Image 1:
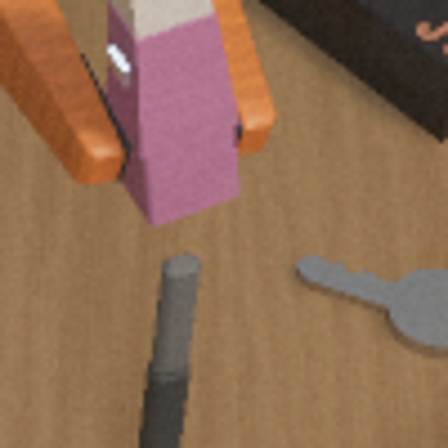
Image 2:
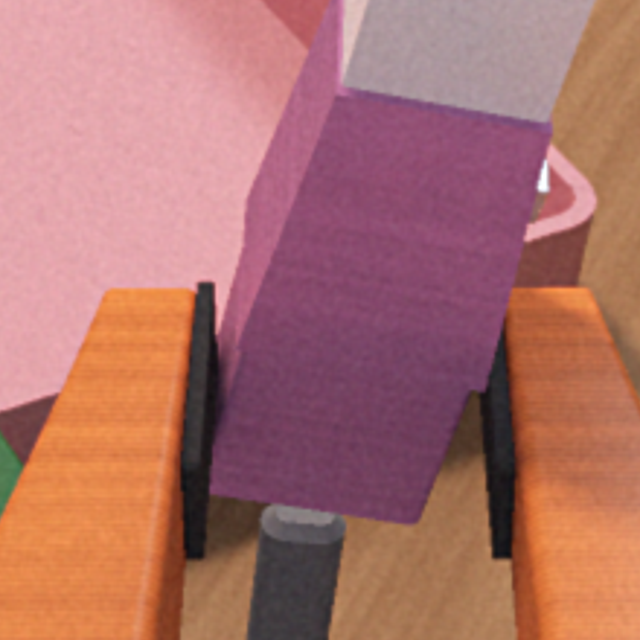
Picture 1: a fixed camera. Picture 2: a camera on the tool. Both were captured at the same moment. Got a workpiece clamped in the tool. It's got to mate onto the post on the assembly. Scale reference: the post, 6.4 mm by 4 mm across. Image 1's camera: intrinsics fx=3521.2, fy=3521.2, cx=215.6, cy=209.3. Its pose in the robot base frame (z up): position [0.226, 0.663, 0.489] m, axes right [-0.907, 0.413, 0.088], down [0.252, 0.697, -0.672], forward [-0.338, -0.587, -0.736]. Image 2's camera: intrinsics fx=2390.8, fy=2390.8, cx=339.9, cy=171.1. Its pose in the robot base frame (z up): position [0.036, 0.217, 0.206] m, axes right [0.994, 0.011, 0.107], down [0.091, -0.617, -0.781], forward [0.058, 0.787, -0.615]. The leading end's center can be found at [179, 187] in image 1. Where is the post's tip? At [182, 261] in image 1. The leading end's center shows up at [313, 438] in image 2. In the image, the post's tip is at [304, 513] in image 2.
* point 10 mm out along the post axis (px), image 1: [187, 218]
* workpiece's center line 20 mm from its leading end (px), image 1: [170, 92]
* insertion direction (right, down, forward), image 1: [-0.09, 0.67, 0.74]
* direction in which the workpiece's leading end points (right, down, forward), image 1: [0.06, 0.71, 0.70]
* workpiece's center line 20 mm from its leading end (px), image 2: [378, 246]
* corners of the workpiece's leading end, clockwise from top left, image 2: [211, 350], [420, 385], [419, 529], [198, 494]
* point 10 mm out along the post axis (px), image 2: [318, 417]
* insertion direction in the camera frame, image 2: [-0.11, 0.78, 0.61]
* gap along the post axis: 12.4 mm
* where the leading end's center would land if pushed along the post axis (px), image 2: [296, 558]
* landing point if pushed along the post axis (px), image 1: [173, 239]

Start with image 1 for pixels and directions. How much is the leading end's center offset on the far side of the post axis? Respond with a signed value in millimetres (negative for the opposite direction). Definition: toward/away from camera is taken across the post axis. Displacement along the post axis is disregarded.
4.2

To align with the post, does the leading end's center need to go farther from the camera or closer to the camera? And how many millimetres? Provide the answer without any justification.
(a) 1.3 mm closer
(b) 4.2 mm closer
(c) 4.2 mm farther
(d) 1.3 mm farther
b

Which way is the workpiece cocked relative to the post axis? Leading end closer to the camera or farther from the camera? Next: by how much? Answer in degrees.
2° closer

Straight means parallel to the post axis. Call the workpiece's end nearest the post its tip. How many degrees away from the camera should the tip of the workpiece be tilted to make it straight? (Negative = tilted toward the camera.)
2°

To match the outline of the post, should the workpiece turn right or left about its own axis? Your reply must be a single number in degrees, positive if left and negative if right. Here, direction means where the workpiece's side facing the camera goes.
0

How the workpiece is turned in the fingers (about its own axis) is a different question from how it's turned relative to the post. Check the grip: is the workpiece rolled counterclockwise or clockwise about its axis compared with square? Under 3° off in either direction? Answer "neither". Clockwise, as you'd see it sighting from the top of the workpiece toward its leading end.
neither

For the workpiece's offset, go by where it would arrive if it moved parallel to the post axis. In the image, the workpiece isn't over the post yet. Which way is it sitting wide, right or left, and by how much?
Left, 1.8 mm

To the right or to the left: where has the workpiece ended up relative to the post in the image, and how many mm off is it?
To the left, 1.8 mm
